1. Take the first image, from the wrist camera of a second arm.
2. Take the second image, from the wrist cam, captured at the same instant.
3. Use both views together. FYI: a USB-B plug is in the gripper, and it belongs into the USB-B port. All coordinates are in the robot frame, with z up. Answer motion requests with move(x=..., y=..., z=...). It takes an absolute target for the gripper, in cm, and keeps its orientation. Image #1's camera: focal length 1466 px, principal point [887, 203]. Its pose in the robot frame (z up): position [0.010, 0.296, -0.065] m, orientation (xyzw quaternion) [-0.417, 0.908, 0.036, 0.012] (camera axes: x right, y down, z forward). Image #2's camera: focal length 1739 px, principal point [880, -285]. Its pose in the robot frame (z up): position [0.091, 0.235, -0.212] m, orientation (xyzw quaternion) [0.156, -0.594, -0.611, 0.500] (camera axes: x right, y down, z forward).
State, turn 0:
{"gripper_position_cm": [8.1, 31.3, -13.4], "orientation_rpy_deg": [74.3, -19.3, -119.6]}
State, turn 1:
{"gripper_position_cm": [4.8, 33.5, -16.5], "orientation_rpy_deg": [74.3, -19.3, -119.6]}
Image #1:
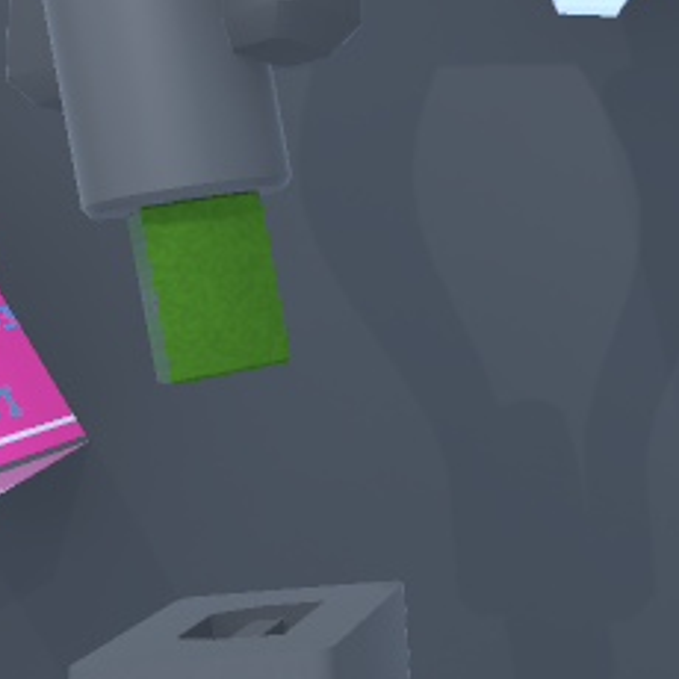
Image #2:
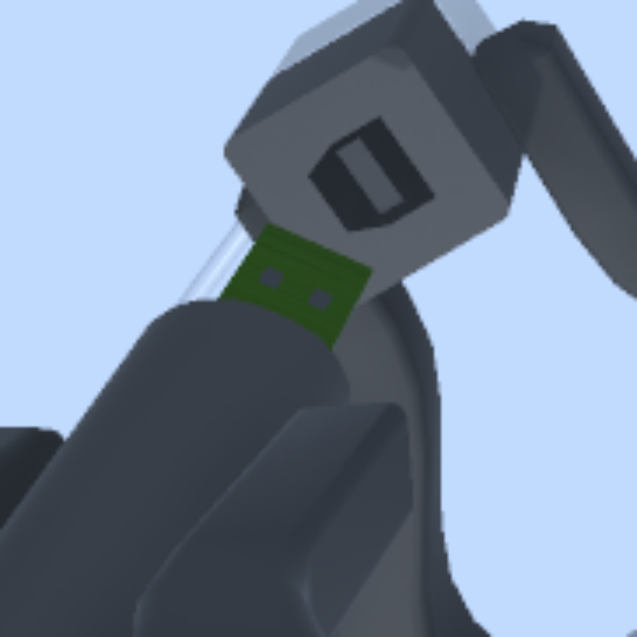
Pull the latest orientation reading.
[74.3, -19.3, -119.6]
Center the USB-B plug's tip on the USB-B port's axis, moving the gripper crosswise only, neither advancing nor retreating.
move(x=4.7, y=33.4, z=-16.4)
